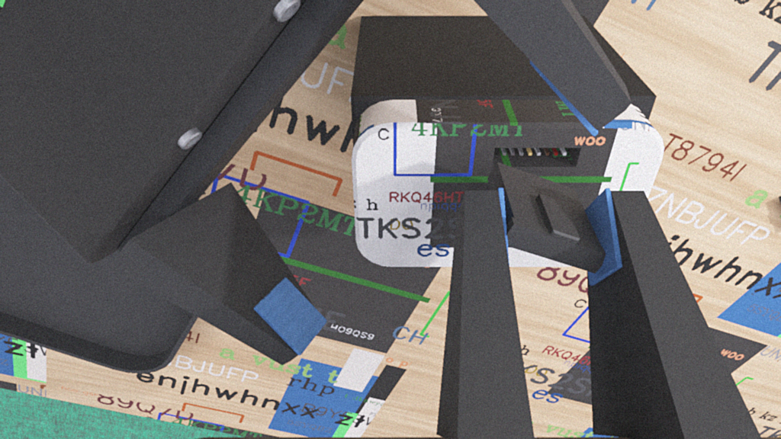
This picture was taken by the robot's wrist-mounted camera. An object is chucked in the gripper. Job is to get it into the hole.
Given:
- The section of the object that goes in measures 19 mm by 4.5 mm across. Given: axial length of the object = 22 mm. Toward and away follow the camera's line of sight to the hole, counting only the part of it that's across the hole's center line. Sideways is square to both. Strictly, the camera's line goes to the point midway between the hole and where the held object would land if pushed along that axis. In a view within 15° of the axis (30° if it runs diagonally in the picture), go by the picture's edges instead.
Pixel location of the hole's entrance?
(536, 157)
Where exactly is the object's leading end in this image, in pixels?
(531, 183)
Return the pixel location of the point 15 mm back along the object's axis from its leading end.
(547, 227)
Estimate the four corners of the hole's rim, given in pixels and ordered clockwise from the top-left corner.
(494, 147), (581, 147), (576, 166), (492, 166)
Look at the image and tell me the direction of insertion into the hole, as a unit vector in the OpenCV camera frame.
[0.00, -0.62, 0.79]
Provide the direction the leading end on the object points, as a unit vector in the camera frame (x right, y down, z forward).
[0.00, -0.62, 0.79]
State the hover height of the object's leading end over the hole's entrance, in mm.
10.4
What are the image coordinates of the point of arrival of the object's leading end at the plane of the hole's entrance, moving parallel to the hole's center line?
(521, 157)
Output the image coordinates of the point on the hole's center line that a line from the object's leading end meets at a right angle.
(546, 182)
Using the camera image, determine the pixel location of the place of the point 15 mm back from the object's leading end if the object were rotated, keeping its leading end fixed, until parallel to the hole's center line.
(547, 227)
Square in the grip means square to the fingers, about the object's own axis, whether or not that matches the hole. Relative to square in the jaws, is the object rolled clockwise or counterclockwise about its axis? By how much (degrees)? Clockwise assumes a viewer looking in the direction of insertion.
22 degrees clockwise
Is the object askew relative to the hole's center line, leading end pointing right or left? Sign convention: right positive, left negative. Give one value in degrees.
0
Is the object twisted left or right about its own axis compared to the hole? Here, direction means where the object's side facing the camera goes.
right
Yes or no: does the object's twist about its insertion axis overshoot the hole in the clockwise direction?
Yes
